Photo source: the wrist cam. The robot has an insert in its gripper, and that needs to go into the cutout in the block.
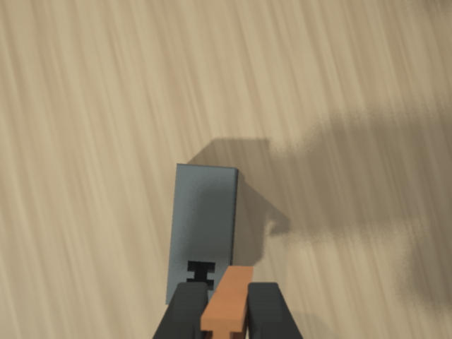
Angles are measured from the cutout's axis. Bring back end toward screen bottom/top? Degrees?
Toward screen top, 2°

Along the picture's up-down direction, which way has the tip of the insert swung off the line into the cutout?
Upward

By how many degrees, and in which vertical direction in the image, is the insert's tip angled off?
2° up

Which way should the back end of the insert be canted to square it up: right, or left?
It should be canted right.

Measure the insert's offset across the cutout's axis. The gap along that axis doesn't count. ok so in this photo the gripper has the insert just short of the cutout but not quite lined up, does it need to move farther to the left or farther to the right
farther to the left

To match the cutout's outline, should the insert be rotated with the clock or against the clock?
with

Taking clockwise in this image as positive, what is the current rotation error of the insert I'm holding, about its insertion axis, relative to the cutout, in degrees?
-4°

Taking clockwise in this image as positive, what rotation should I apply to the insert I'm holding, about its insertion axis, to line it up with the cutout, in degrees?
+4°
